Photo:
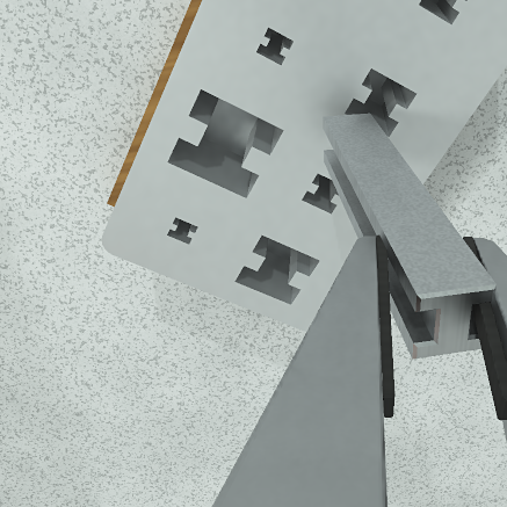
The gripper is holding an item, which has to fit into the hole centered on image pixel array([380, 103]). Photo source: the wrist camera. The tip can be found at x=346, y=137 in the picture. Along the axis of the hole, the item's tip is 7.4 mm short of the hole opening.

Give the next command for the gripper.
Tilt the item's back end 10° left, pivoting on its tip. Roll it 29° clockwise, as seen from its back end. Shift the item 10.5 mm right and 4.8 mm closer to the camera. Then guide it straight in.
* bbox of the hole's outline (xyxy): [347, 70, 414, 135]
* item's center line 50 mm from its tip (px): x=399, y=228
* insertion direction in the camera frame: [-0.03, -0.52, 0.85]
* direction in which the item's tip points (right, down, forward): [-0.21, -0.49, 0.85]
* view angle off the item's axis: 24°
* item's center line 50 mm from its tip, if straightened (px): x=355, y=238
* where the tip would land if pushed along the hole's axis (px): x=345, y=126
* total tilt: 10°
